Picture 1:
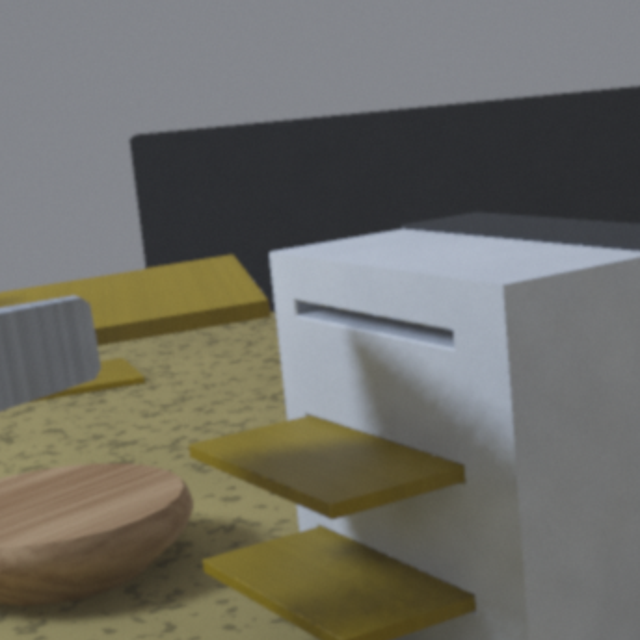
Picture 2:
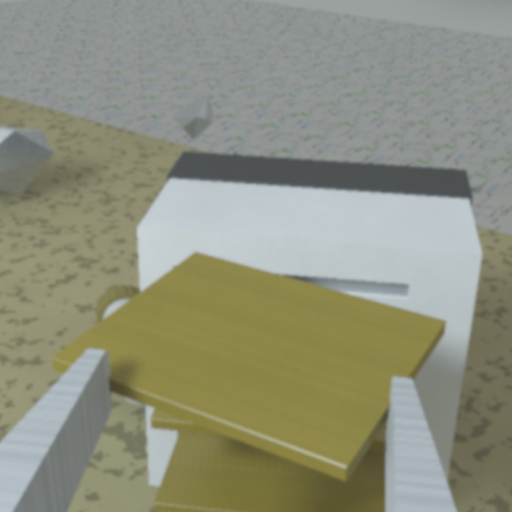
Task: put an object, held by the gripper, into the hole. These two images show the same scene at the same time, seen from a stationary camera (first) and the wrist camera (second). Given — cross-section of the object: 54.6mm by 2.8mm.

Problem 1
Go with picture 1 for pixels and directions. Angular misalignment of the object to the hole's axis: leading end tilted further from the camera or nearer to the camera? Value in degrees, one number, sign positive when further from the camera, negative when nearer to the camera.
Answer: -21
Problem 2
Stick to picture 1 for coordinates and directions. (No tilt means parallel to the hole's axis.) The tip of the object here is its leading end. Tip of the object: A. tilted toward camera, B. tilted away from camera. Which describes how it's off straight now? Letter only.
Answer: A
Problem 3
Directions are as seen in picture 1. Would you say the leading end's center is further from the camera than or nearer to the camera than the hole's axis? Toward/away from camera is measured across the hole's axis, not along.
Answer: nearer
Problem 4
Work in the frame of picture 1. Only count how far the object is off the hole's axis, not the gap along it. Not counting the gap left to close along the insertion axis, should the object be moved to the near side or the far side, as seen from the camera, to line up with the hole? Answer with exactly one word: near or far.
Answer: far
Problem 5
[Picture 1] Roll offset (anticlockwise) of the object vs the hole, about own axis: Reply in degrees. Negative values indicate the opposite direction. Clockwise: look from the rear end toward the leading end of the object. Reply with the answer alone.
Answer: 0
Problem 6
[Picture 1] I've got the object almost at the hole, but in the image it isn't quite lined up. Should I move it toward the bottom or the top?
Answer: bottom
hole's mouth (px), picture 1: (367, 322)
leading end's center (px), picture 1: (250, 282)
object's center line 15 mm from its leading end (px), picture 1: (163, 296)
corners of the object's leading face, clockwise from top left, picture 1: (233, 254), (268, 299), (271, 317), (235, 268)
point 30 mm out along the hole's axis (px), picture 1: (223, 352)
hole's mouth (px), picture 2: (289, 281)
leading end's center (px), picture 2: (312, 289)
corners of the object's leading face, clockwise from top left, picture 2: (196, 251), (446, 320), (445, 332), (196, 262)
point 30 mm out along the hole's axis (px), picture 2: (274, 349)
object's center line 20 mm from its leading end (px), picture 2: (263, 337)
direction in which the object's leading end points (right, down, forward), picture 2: [0.48, -0.41, 0.77]
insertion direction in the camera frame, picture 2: [0.13, -0.44, 0.89]
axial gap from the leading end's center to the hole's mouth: 26.6 mm
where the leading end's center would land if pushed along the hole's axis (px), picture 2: (321, 234)
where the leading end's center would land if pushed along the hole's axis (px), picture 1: (380, 258)
